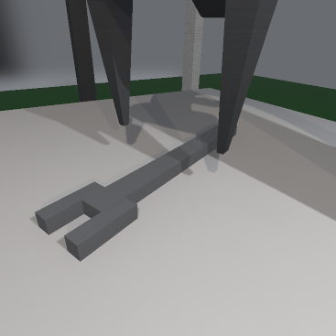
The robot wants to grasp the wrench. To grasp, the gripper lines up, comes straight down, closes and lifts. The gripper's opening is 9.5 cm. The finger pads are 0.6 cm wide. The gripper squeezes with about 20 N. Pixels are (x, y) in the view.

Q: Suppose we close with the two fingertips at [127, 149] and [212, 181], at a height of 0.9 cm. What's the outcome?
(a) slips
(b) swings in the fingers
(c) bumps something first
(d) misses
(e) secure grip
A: e
